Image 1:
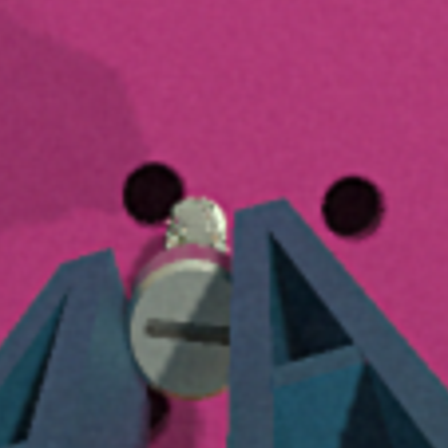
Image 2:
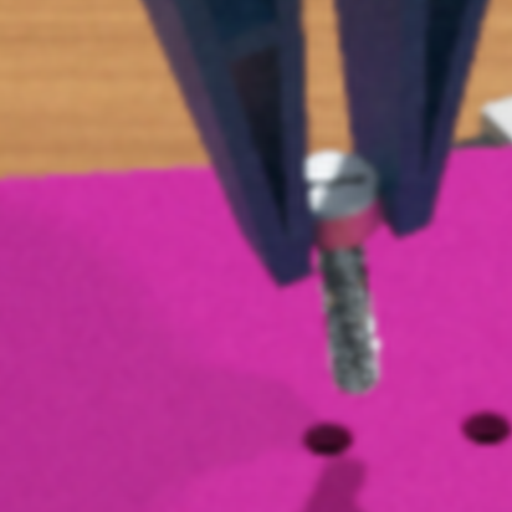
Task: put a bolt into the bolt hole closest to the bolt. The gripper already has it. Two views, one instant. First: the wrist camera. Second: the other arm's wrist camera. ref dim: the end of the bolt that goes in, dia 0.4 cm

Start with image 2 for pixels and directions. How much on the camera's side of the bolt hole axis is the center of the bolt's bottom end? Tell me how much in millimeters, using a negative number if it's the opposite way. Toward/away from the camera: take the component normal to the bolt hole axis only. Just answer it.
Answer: 0.5
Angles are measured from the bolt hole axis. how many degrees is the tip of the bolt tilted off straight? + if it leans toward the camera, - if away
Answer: -6°
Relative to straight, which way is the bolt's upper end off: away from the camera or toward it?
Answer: Its upper end is off toward the camera.
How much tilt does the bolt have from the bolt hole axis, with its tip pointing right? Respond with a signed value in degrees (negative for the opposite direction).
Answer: 4
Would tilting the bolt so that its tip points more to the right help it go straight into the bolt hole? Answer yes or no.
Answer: no
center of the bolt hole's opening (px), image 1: [153, 196]
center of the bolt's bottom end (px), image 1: [196, 226]
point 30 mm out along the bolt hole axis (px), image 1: [187, 278]
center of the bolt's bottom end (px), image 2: [355, 379]
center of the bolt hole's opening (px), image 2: [327, 438]
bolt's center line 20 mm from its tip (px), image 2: [335, 202]
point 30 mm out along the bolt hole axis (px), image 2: [322, 149]
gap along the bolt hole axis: 7.1 mm
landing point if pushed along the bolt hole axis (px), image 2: [356, 442]
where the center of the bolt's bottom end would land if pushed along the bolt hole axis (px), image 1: [187, 210]
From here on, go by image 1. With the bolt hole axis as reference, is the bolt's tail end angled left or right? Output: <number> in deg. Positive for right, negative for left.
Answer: -5
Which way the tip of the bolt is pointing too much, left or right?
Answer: It points too much to the right.
